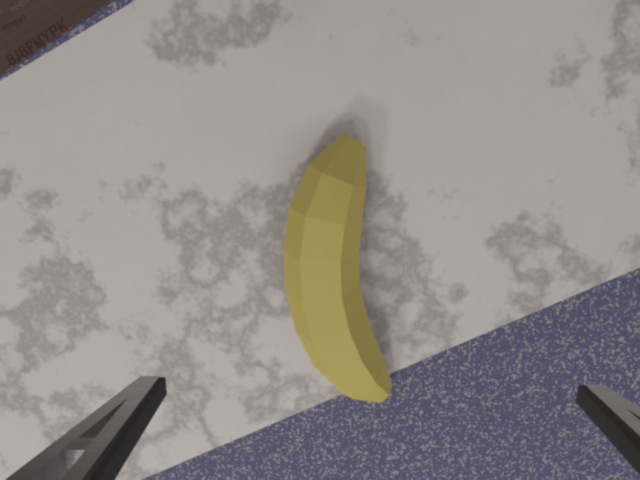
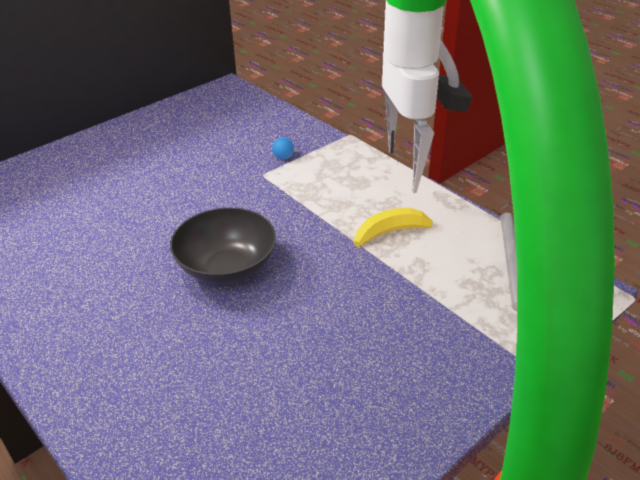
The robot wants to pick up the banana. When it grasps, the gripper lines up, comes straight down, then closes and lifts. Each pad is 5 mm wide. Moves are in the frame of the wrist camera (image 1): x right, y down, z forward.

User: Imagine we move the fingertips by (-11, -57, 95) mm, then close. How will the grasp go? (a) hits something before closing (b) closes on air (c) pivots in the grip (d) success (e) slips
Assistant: d
